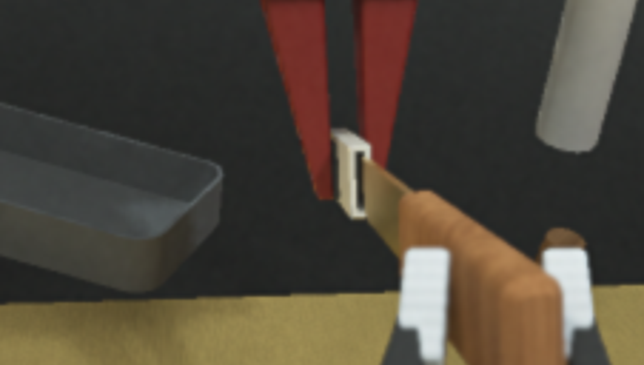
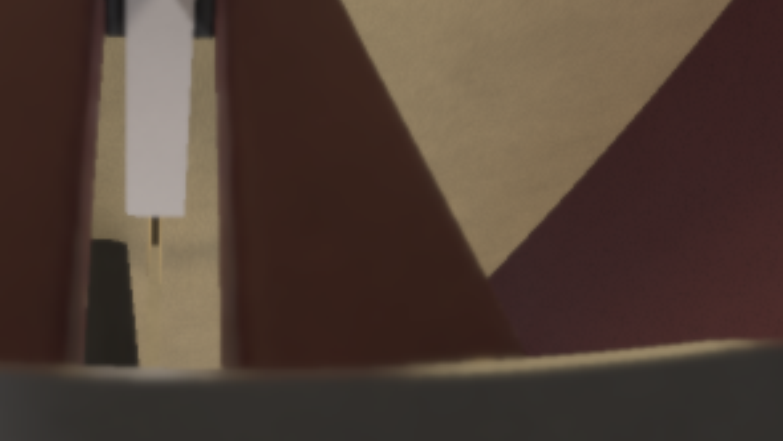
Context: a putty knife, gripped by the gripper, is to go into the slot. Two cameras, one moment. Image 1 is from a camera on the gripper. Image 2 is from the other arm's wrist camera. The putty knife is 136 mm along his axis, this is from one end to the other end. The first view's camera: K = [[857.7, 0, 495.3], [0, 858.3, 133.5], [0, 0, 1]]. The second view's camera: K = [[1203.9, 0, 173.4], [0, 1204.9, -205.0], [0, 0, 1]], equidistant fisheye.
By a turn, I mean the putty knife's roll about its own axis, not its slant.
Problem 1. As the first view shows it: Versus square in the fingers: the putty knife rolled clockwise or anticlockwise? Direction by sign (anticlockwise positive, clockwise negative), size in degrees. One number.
2
